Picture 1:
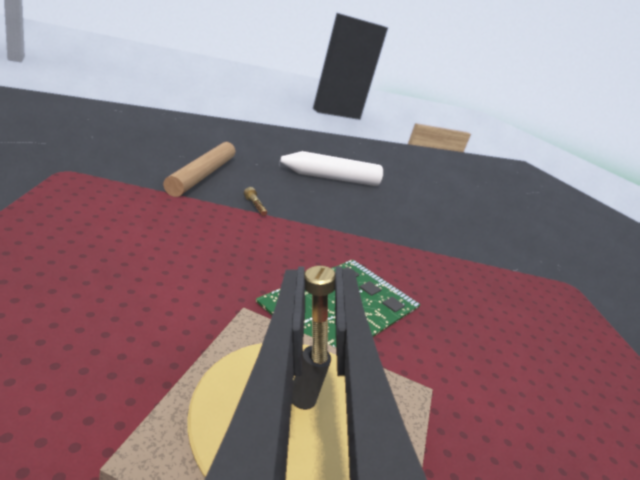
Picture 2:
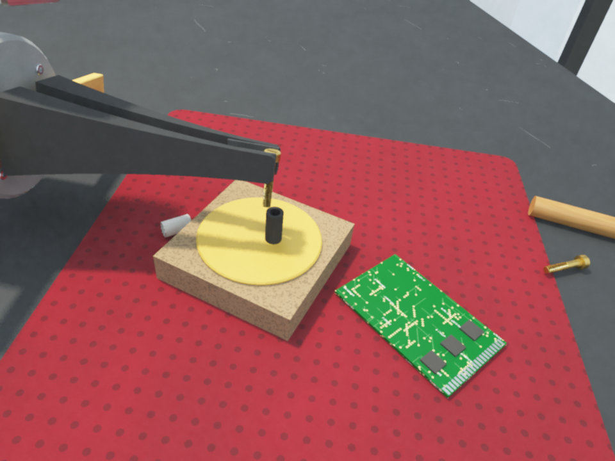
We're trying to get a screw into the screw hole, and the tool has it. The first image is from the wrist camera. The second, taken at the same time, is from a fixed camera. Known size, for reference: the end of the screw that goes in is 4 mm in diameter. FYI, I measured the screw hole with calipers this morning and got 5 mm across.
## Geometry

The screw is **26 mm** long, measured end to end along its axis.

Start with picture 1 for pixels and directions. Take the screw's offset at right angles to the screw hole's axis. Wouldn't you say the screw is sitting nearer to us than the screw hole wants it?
Yes
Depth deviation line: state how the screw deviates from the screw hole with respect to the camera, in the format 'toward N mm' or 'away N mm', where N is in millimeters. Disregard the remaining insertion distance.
toward 4.0 mm
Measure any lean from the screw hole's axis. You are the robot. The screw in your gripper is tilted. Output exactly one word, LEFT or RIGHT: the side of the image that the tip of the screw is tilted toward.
RIGHT
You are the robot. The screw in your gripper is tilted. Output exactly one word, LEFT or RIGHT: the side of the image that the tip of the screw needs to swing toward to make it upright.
LEFT
